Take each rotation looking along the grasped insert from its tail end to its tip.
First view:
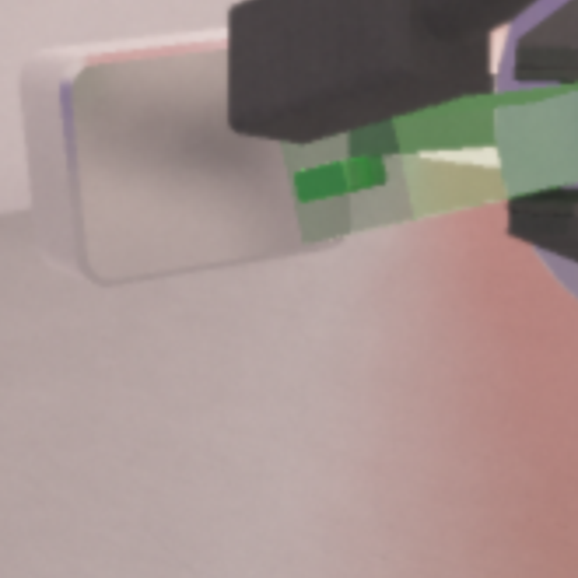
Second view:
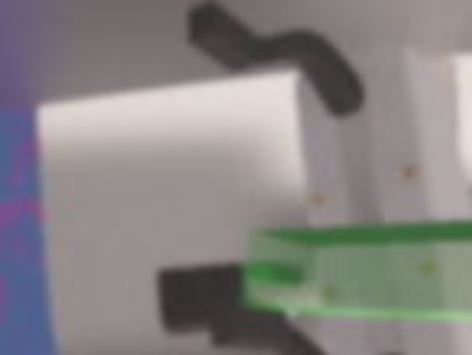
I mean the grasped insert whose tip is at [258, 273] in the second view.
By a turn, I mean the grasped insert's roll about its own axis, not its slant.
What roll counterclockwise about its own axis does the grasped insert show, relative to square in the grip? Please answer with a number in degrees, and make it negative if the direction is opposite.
-16
